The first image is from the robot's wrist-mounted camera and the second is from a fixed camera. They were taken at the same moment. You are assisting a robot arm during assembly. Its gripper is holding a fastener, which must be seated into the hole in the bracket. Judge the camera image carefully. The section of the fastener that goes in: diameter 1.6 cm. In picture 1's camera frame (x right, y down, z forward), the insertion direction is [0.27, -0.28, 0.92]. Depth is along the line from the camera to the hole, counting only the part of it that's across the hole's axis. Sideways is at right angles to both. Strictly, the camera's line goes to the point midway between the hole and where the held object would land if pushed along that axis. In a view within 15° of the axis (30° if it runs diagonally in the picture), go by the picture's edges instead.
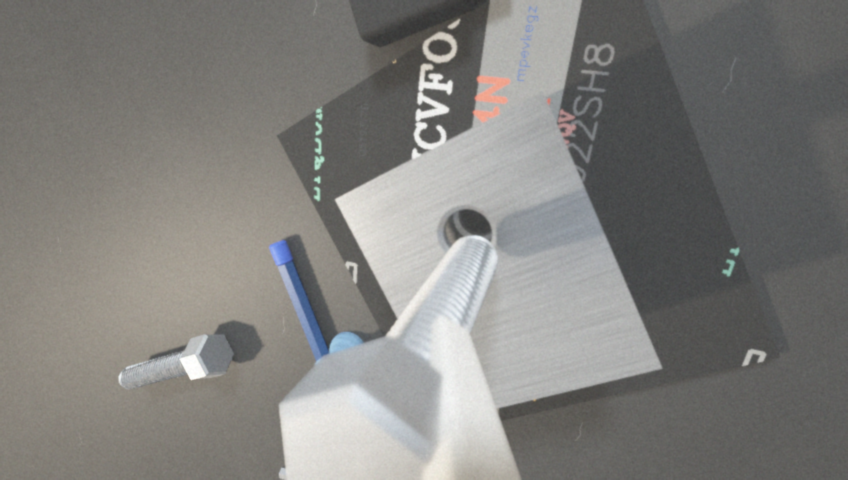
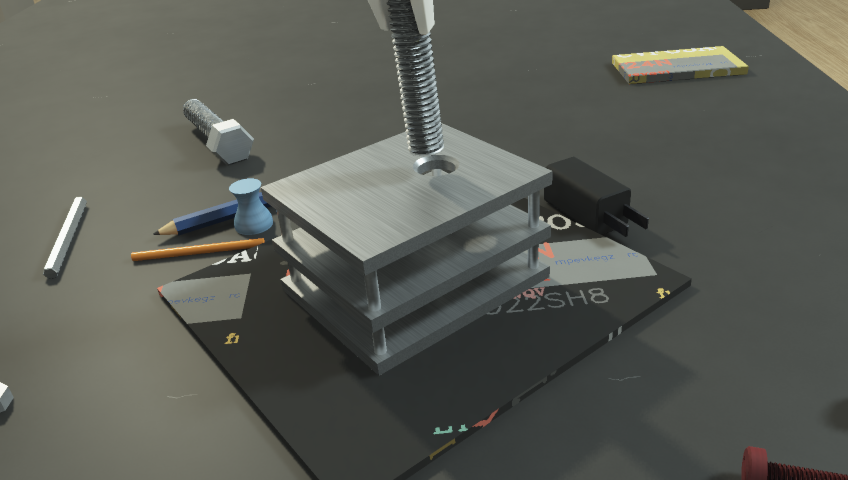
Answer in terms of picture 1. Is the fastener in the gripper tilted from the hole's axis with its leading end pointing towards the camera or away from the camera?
towards
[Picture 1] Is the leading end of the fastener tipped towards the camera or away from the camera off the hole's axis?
towards
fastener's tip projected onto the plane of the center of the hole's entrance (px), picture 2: (428,171)
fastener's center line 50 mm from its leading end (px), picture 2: (410,34)
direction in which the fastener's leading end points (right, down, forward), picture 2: [0.13, 0.85, 0.51]
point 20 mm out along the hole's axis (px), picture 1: (454,252)
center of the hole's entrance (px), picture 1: (466,234)
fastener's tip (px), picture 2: (426,149)
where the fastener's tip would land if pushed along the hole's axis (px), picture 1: (479,248)
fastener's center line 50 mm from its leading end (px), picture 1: (426,342)
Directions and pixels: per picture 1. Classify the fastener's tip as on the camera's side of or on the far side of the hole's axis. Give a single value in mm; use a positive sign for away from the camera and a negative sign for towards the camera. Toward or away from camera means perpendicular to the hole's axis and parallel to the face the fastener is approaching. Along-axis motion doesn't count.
2
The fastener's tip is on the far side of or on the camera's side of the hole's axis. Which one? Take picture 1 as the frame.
far side
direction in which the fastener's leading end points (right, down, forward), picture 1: [0.31, -0.32, 0.89]
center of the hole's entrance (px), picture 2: (436,165)
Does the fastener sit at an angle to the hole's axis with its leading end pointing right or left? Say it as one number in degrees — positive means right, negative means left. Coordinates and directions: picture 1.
1
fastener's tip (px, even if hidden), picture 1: (474,258)
